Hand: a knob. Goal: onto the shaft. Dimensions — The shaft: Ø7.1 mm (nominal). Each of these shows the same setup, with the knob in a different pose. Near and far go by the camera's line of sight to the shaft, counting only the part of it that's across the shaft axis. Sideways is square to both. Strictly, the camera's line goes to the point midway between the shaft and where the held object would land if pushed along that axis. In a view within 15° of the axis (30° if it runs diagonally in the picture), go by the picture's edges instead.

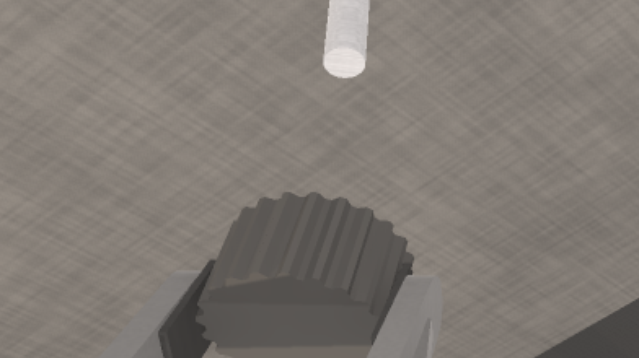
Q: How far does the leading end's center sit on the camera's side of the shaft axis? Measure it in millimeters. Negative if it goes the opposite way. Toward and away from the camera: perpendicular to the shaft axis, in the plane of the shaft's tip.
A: 3
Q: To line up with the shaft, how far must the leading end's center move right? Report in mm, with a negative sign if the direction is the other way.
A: 1

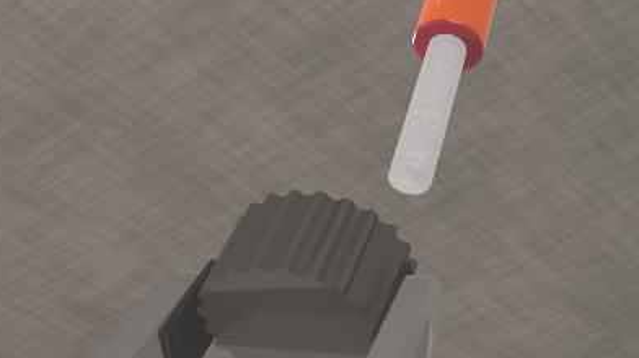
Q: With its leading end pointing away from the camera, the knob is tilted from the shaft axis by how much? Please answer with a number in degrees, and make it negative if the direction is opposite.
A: 0
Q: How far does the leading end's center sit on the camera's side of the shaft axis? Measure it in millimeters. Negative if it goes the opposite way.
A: 6
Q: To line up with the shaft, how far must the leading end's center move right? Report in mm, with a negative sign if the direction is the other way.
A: 8

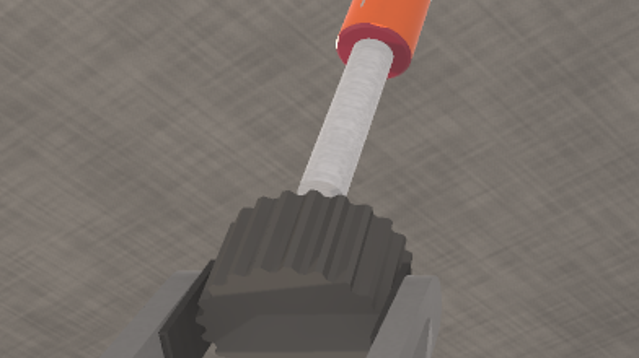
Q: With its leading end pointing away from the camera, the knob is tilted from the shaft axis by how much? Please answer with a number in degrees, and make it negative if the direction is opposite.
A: 3
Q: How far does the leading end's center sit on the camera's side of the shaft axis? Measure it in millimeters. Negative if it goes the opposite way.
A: 2
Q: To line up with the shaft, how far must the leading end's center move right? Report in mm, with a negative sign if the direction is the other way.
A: -3

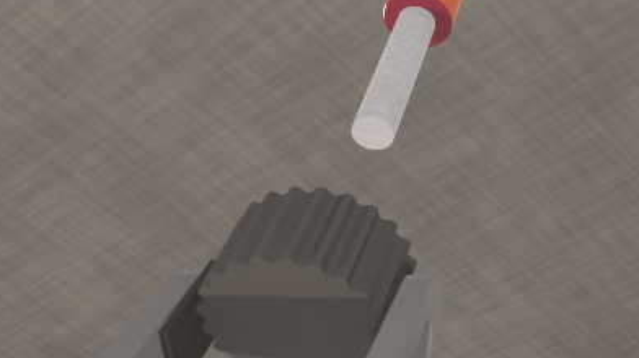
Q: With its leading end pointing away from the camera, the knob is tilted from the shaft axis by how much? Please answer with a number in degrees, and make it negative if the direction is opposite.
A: 1
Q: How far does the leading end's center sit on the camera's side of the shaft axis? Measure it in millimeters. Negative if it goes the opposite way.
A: 1
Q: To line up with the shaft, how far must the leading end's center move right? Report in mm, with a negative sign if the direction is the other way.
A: 0

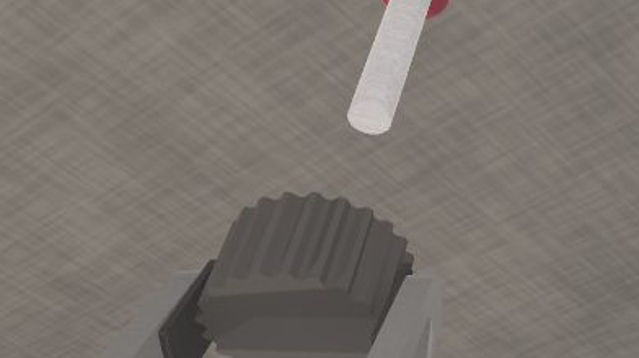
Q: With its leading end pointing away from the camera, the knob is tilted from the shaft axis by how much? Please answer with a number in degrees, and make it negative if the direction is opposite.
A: 0
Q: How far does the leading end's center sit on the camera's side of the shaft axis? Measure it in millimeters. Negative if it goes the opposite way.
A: 0
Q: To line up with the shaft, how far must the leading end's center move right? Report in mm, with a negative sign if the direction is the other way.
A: 0

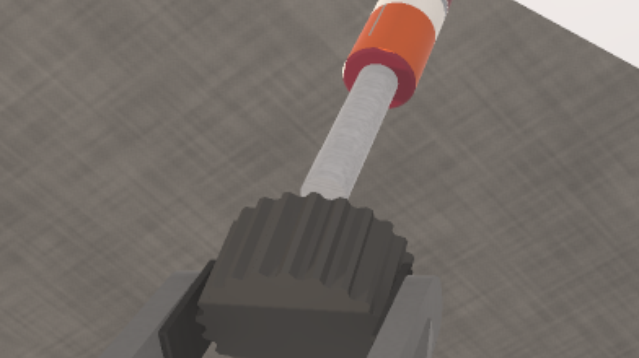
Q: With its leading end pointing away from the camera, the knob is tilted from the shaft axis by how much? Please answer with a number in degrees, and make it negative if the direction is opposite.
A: -9
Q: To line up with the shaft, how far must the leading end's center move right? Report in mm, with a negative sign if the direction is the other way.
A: -3

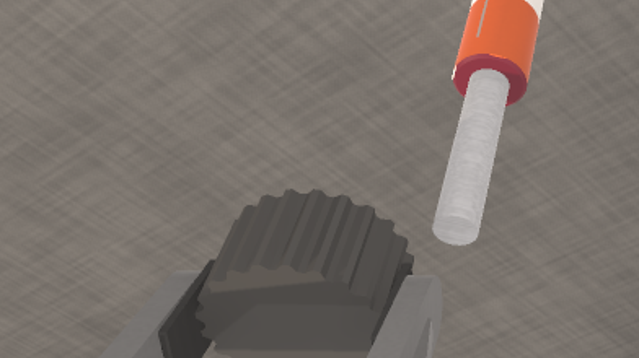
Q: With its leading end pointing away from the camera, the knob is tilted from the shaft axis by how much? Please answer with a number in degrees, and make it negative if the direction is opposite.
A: 4
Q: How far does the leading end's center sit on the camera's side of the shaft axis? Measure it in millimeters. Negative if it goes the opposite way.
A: 0
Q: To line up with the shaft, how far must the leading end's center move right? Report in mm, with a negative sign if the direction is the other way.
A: 18
